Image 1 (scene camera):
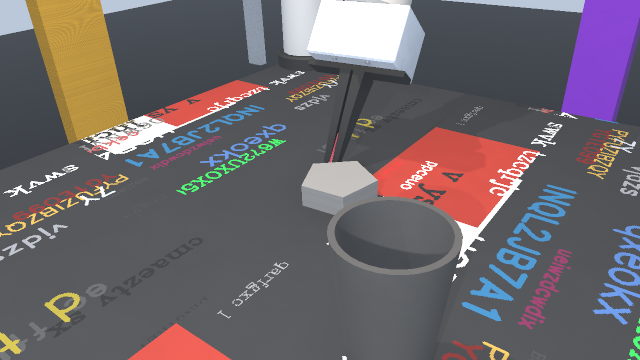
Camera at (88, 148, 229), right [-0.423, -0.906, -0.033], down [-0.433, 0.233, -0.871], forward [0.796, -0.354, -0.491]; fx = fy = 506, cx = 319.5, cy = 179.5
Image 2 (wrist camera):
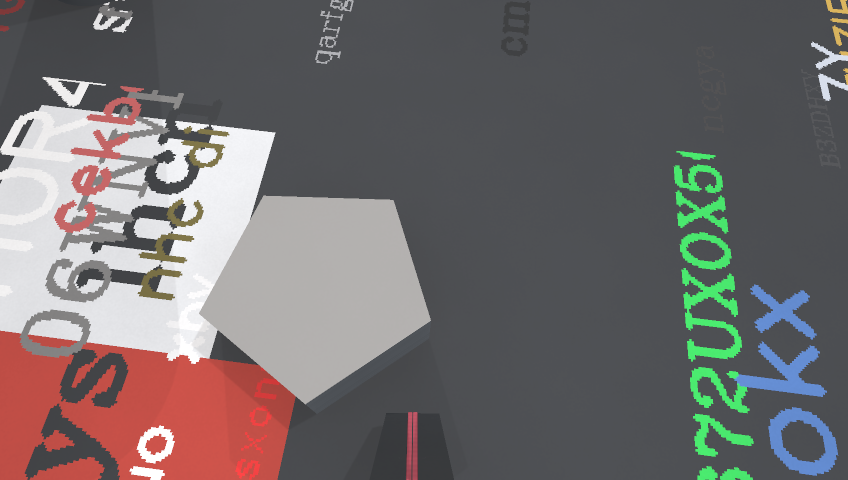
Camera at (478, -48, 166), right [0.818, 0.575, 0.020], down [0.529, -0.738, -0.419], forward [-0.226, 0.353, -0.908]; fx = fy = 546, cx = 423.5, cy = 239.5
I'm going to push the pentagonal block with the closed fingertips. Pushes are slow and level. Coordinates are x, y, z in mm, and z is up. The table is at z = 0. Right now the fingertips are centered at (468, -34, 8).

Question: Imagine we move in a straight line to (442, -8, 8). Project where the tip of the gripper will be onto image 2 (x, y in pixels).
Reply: (393, 295)

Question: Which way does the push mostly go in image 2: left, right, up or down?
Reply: up

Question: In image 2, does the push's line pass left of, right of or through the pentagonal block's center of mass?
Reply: Right of it

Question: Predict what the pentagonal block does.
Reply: It slides, and turns counterclockwise by about 25° (seen from above).

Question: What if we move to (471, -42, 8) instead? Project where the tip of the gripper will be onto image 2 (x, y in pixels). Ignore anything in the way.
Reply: (402, 452)
